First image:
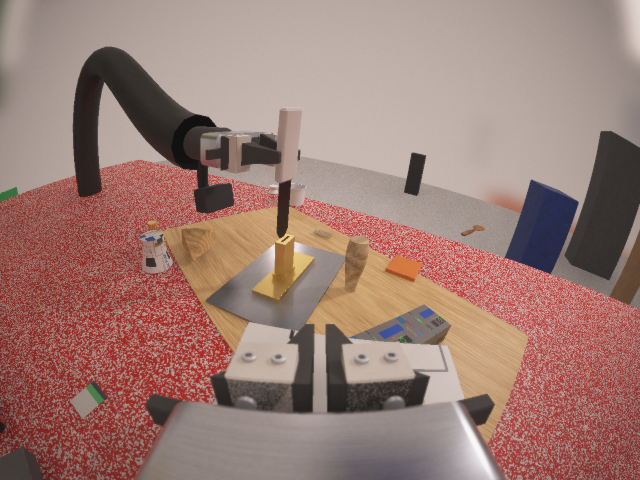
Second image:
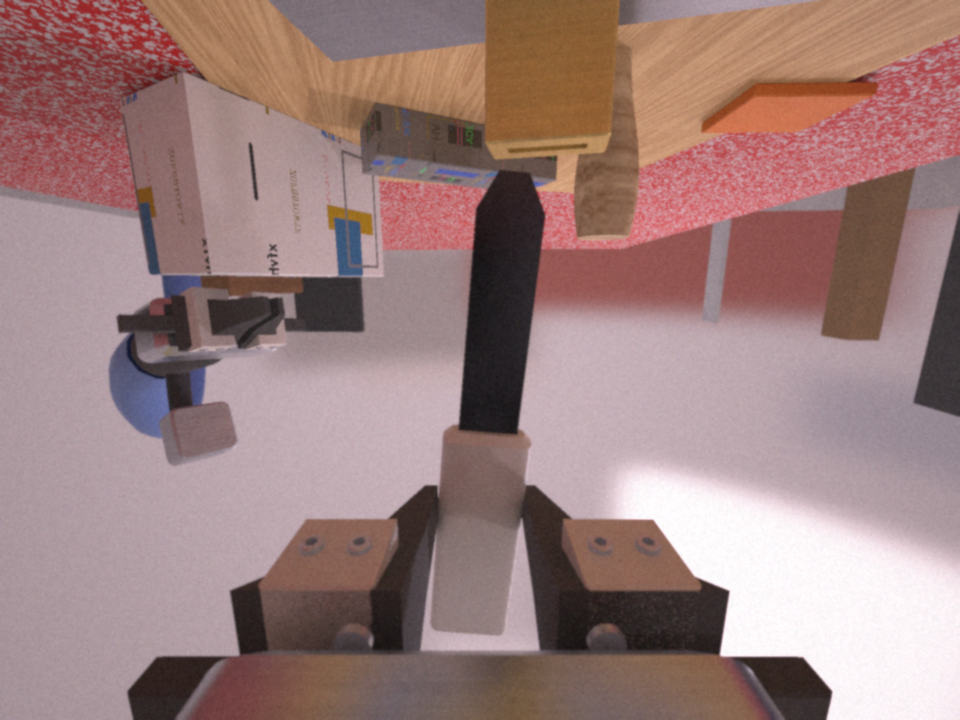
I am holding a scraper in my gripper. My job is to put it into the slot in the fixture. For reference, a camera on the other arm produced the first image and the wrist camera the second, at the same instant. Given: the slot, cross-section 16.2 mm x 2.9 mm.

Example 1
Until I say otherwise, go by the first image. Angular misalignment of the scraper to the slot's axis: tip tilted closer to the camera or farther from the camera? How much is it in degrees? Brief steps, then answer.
If it were straight, the scraper would be seen about 64° from end-on
It's seen about 57° from end-on
Its rear end leans 64 - 57 = 7° closer to the camera, so its tip points farther from the camera
Final answer: Farther, 7°
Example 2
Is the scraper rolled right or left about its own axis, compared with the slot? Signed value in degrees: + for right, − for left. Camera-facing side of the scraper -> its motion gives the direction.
-12
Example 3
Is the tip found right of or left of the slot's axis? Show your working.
Tip at (281, 237), slot at (285, 238)
Gap along the axis ≈ 4.3 mm
Pushed straight in, it lands at (281, 241)
Its miss has a component of 3.6 px left
Scale that way ≈ 0.98 px/mm
Offset = 3.6 / 0.98 = 3.7 mm
Final answer: Left
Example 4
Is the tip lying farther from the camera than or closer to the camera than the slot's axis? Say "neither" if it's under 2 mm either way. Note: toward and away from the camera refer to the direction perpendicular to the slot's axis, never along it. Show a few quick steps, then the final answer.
The first image: tip at (281, 237), slot at (285, 238)
The second image: tip at (514, 171), slot at (546, 148)
Let g be the gap along the axis, d the offset away from the first image's camera, and s the offset to the right in the first image
s ≈ -3.7 mm
In the first image it looks 1.4 mm out along the axis: 0.9 g + 0.44 d = 1.4
In the second image it looks -6.5 mm across the axis (right is positive): 0.87 d + 0.49 s = -6.5
Solving: g = 4.2 mm, d = -5.4 mm
Final answer: Closer
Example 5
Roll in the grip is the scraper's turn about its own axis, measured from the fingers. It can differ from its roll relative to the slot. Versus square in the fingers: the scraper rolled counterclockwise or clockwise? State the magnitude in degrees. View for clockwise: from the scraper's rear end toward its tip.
0°
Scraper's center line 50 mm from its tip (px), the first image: (284, 190)
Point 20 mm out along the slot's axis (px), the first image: (286, 220)
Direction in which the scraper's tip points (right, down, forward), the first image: [-0.12, 0.83, 0.54]
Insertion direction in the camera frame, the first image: [-0.10, 0.89, 0.44]
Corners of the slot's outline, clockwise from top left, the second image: (507, 148), (587, 143), (587, 148), (508, 153)
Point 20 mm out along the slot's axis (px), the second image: (543, 248)
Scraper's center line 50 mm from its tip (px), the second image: (491, 392)
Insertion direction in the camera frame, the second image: [0.00, -0.98, -0.20]
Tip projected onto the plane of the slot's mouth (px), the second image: (515, 149)
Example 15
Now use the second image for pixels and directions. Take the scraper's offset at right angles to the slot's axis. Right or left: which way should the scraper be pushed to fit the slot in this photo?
It should be pushed to the right.
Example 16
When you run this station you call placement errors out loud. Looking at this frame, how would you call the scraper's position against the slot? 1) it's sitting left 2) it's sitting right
1
